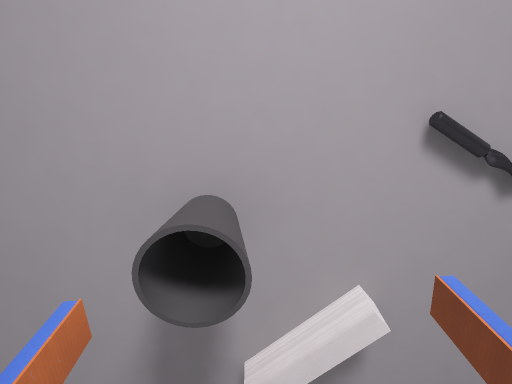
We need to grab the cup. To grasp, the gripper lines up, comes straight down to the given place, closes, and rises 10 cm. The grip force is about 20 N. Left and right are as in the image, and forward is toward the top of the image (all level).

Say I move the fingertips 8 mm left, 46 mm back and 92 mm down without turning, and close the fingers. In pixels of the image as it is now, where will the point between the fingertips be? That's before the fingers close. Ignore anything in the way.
(241, 271)

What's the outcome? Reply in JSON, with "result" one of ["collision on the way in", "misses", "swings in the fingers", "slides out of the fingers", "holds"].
{"result": "collision on the way in"}
